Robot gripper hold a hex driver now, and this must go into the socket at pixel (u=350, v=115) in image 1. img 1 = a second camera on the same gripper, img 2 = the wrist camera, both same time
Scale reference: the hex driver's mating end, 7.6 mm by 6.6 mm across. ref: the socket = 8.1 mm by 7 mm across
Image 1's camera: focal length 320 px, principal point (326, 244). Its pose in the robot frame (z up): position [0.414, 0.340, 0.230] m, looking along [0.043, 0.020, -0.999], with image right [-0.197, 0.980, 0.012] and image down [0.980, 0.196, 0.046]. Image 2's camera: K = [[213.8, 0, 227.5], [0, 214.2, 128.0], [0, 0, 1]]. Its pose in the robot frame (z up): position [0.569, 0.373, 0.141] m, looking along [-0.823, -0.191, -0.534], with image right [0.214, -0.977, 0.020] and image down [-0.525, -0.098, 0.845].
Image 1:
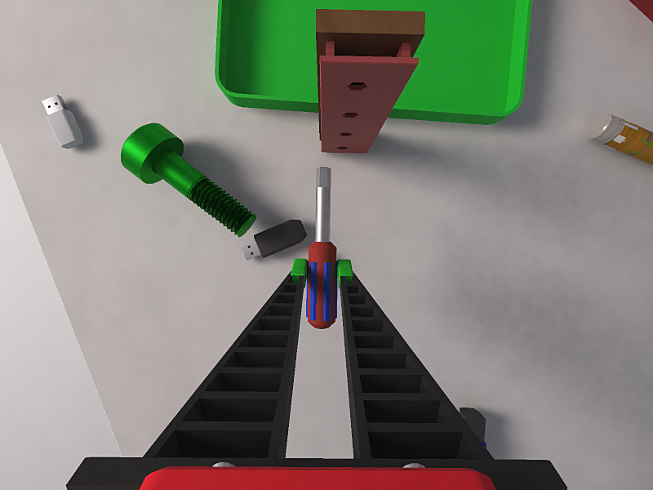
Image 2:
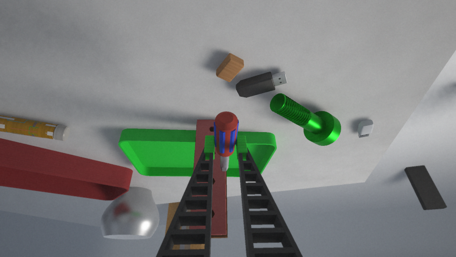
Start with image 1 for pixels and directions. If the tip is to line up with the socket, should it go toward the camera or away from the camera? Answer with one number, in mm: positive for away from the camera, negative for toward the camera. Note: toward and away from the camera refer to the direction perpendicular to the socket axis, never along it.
-3.4
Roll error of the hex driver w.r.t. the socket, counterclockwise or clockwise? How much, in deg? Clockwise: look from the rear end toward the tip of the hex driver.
Unclear from this view: somewhere between 24 deg clockwise and 8 deg counterclockwise. I'd look again from closer, or from another side.
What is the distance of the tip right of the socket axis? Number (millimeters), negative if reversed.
-13.0
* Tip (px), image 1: (323, 168)
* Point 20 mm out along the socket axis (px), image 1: (349, 156)
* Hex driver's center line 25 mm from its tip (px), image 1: (322, 217)
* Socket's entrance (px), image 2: (211, 181)
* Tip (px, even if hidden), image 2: (224, 168)
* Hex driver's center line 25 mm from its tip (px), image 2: (224, 156)
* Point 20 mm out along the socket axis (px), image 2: (210, 174)
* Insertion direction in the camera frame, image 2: [-0.03, 0.53, 0.84]
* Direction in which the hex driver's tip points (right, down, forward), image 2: [-0.03, 0.53, 0.84]
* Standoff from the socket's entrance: 25.4 mm
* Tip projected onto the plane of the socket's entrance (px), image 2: (223, 177)
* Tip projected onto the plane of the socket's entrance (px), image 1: (324, 117)
